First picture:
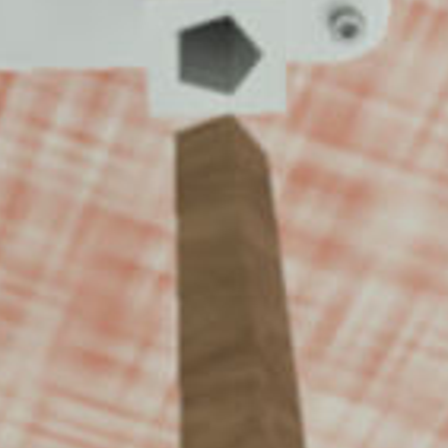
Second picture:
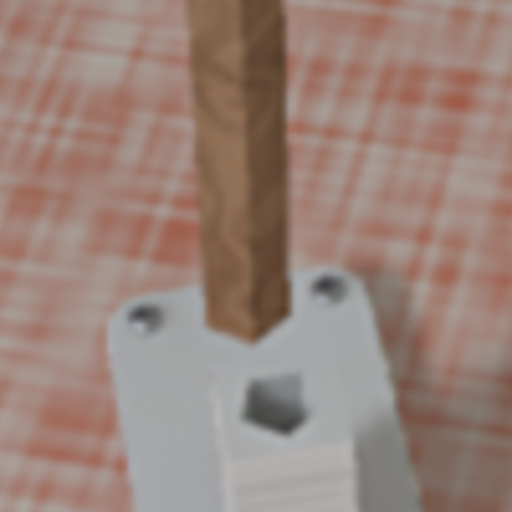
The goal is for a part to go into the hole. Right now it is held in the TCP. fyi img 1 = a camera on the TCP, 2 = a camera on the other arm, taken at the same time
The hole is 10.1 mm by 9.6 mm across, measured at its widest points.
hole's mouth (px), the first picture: x=215, y=55
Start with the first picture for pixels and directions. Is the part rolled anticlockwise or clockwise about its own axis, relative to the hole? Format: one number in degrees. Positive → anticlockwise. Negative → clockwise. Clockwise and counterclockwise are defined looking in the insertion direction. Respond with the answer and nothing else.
0.0
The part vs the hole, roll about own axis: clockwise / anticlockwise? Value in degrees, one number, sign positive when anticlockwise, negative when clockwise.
0.0
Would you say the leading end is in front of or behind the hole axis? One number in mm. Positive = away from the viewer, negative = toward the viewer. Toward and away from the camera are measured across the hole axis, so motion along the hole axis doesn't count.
3.0
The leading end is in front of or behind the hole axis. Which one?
behind
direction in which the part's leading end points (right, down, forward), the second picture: [0.01, 0.54, 0.84]
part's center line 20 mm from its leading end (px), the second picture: x=241, y=190
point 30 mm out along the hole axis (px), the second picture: x=265, y=222
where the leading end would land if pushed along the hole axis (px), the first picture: x=217, y=80
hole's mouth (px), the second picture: x=280, y=403
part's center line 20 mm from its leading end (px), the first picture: x=223, y=259
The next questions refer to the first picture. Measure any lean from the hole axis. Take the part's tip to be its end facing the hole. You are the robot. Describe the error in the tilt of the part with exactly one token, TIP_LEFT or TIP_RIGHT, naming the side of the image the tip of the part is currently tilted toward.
TIP_LEFT
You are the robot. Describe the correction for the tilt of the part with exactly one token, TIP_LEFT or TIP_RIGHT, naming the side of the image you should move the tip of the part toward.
TIP_RIGHT
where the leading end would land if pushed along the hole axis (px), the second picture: x=255, y=408
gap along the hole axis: 16.4 mm
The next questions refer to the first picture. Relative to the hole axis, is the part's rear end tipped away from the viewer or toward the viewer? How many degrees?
toward, 2.1 deg
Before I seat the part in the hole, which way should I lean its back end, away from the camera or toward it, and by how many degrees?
Away from the camera, by 2.1 degrees.
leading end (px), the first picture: x=216, y=155
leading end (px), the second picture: x=246, y=312
